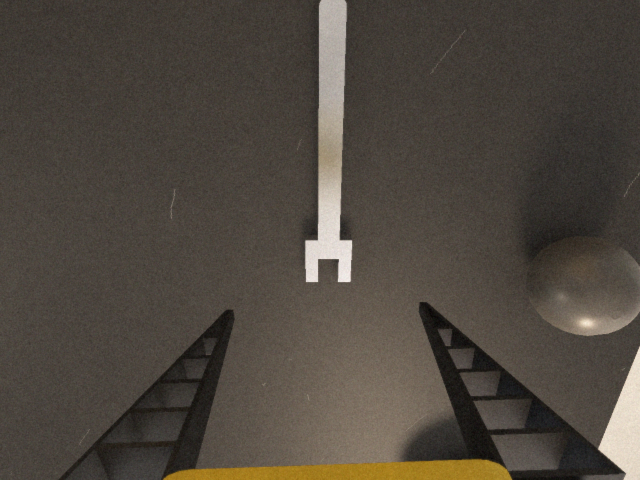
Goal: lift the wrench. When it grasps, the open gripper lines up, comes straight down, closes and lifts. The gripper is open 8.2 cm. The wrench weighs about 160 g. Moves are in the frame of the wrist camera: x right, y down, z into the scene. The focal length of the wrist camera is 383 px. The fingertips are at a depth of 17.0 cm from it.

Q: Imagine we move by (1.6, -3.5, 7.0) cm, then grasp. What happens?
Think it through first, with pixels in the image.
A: Open fingertips: (284, 236) and (415, 231)
Their height above the table: 1.4 cm
Way in: clear.
Between the pads: nothing. They close 0.6 cm short of it.
Answer: The fingers miss it, and close on air.
